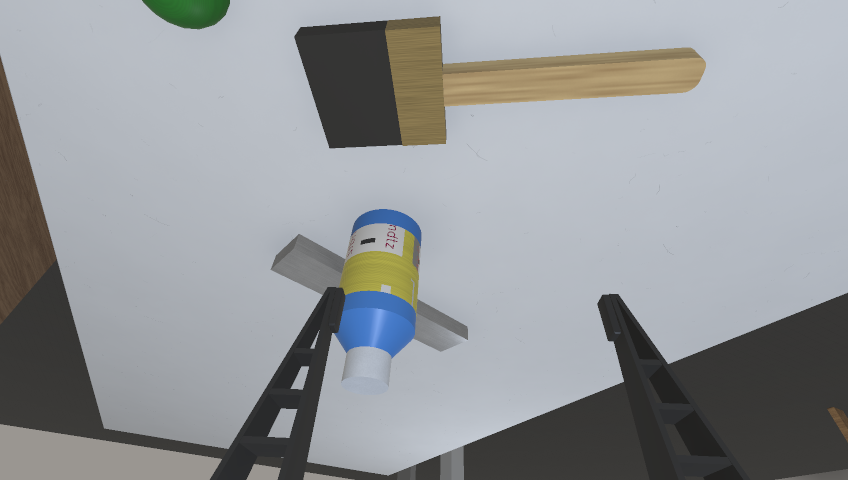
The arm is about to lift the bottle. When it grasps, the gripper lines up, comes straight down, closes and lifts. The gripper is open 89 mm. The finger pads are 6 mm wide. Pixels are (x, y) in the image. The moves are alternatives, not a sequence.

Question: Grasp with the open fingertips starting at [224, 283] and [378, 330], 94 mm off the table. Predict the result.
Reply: A finger hits the bottle on the way in.

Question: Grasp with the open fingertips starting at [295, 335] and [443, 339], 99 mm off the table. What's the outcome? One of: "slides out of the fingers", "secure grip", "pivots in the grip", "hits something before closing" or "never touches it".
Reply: slides out of the fingers

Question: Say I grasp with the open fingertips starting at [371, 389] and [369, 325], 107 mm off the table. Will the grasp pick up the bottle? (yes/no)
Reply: yes
